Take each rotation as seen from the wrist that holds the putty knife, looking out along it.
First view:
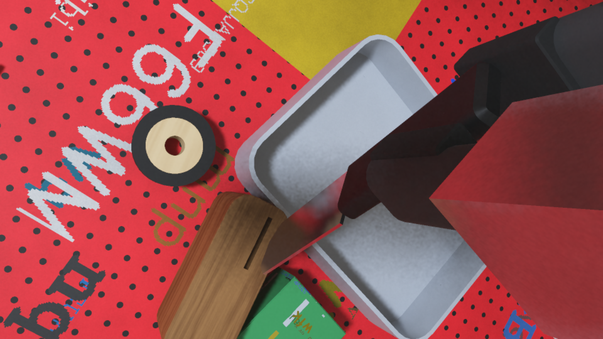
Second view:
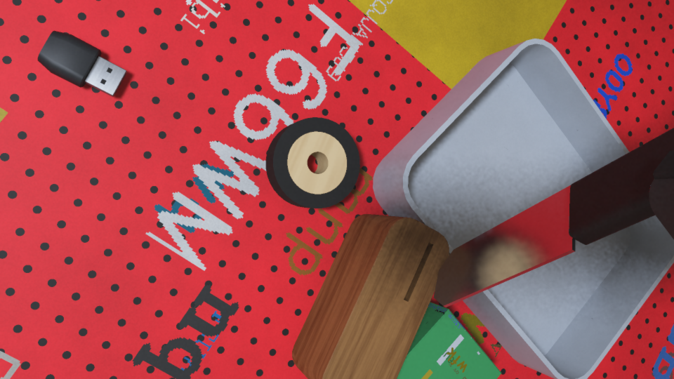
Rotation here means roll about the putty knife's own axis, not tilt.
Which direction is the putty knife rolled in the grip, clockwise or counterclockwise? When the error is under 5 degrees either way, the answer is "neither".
Counterclockwise
